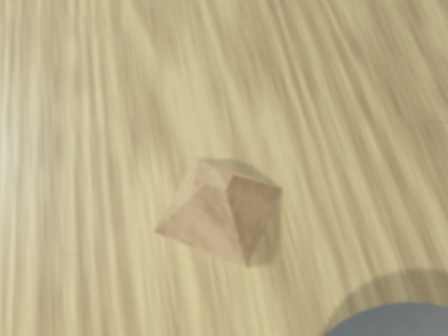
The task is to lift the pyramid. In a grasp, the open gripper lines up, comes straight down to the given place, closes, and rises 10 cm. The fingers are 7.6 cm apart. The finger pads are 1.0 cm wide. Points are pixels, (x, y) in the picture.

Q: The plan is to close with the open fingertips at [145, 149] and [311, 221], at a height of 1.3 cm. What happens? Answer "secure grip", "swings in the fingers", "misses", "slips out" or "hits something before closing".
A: slips out
